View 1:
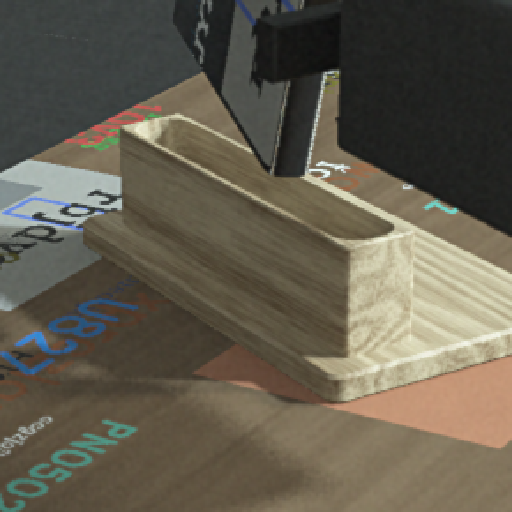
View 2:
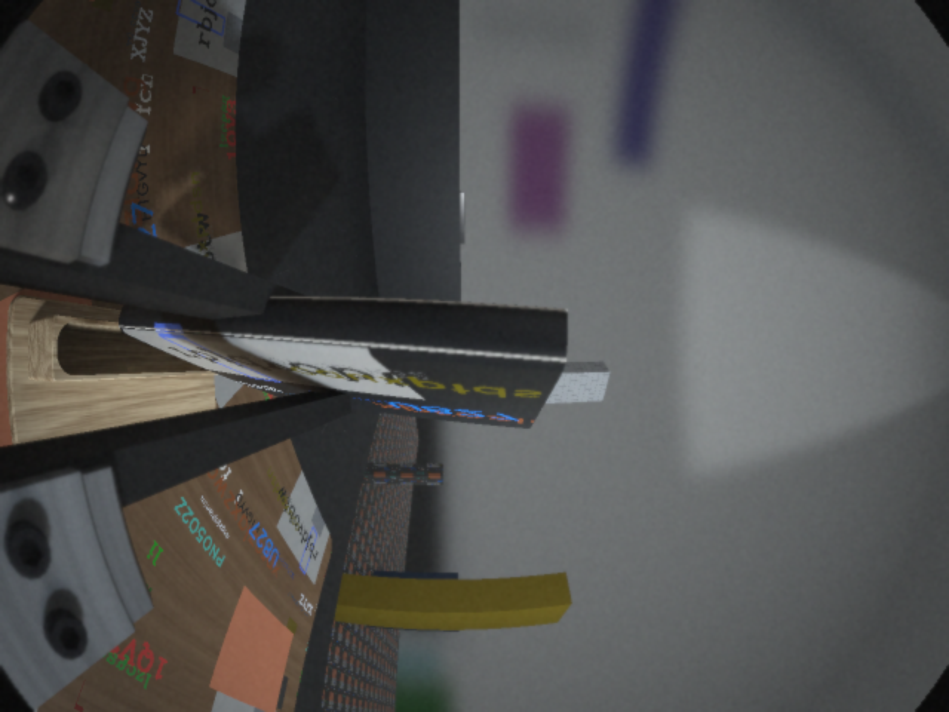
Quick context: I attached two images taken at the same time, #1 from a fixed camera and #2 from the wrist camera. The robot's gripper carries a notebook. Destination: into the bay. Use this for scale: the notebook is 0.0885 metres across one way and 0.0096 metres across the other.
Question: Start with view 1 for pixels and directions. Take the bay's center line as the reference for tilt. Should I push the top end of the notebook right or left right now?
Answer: Left

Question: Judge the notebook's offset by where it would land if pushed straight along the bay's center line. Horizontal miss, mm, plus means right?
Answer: -4.2 mm

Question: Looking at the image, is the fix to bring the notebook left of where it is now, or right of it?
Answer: The fix is to bring it right.

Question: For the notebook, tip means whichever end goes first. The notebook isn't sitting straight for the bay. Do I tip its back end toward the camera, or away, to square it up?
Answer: Away

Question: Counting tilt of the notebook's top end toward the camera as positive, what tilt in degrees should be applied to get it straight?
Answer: -4.7°

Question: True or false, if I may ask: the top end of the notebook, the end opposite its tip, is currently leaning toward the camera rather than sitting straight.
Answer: True

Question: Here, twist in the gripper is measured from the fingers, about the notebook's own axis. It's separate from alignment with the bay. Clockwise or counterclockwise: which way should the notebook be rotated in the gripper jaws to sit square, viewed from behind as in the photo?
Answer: Counterclockwise

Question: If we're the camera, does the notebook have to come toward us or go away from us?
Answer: toward us

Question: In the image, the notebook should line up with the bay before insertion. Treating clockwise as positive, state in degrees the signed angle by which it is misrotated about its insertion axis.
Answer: +16.3°
